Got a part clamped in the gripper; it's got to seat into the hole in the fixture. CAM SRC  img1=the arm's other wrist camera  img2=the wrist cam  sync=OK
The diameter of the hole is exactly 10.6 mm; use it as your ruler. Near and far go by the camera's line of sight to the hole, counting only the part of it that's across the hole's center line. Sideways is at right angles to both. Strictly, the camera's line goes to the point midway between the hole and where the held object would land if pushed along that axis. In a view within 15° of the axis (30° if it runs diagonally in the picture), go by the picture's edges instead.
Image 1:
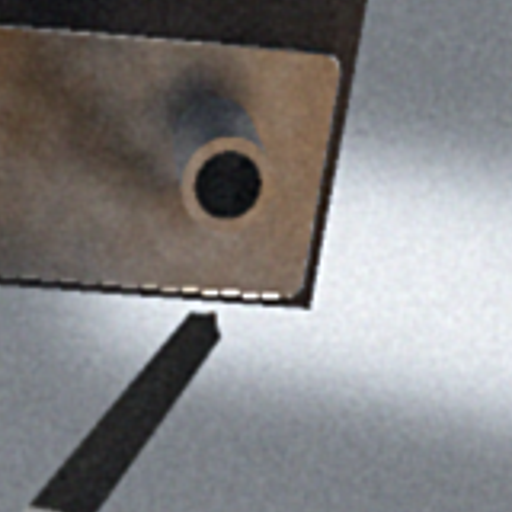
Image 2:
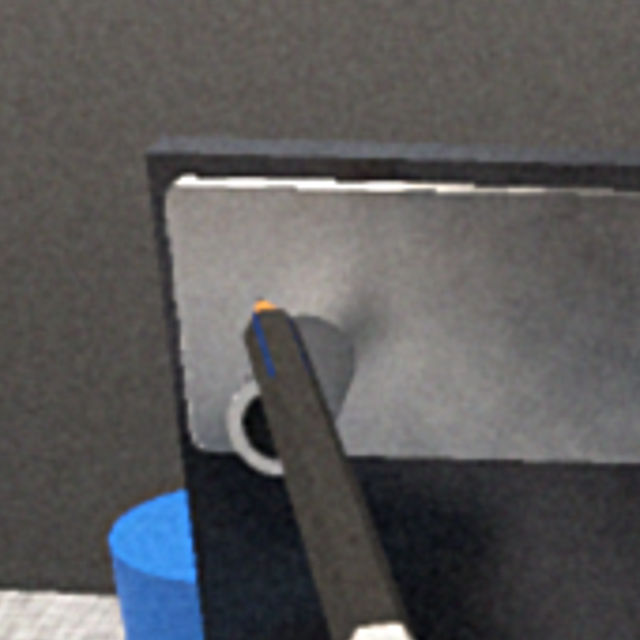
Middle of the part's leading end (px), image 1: [214, 313]
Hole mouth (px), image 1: [227, 185]
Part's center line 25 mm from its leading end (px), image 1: [181, 356]
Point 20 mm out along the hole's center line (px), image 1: [239, 222]
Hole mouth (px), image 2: [278, 426]
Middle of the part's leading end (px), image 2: [260, 301]
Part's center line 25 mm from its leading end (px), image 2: [284, 372]
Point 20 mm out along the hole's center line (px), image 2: [253, 480]
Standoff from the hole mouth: 4.6 mm
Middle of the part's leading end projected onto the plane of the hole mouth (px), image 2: [266, 291]
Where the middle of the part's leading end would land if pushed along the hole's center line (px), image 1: [212, 303]
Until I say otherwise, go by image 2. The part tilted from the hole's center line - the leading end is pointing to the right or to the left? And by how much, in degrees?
15° left
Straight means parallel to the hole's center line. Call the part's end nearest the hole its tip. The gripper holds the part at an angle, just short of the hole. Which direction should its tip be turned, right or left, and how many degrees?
Right, 15 degrees
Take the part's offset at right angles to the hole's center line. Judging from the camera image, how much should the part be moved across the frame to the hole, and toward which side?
9.7 mm toward the right
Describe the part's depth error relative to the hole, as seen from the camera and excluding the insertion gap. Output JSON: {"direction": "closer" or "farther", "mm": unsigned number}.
{"direction": "closer", "mm": 16.2}
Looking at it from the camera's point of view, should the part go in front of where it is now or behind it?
behind
